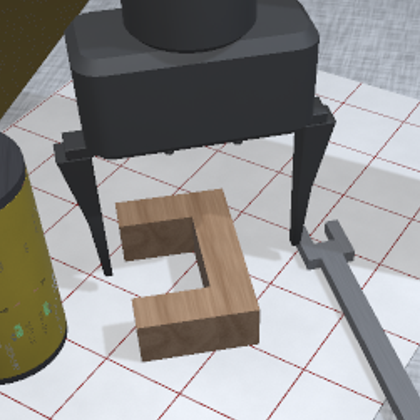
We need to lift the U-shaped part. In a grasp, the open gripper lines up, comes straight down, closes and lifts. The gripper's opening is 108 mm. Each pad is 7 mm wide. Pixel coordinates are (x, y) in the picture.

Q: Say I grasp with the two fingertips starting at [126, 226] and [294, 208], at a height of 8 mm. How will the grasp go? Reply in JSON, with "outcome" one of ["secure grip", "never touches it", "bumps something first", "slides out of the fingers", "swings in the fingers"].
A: {"outcome": "bumps something first"}
